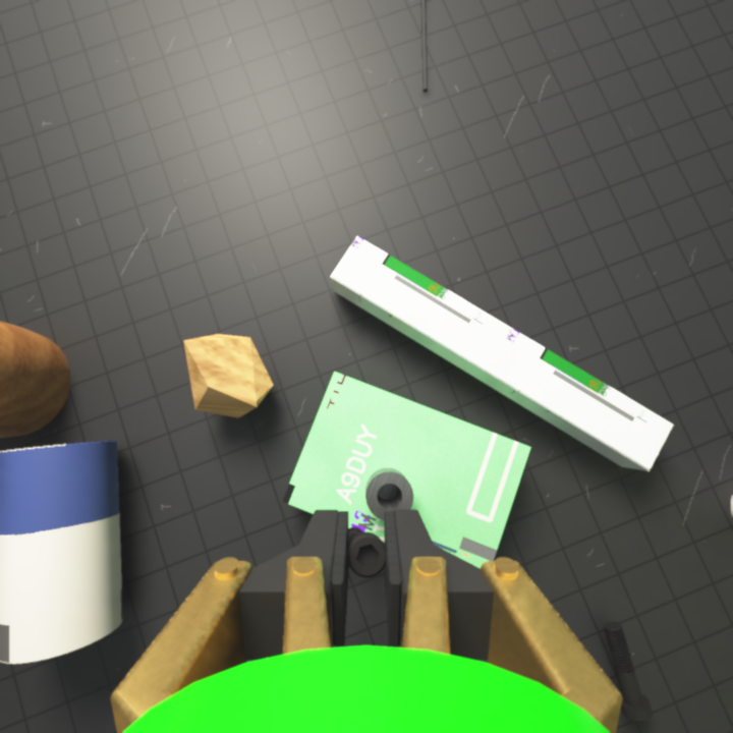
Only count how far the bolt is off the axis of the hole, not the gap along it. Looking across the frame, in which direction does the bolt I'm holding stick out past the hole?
To the left.
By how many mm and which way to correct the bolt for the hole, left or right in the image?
11 mm right
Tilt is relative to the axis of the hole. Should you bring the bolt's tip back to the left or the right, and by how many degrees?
The right, 8°
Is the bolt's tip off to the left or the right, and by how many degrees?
The left, 8°
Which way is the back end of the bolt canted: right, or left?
It's canted right.
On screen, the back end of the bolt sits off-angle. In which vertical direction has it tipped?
Up
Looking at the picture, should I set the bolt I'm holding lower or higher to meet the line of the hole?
higher
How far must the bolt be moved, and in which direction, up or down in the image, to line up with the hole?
11 mm up
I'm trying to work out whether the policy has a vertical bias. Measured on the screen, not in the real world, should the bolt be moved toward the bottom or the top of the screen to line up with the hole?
Top
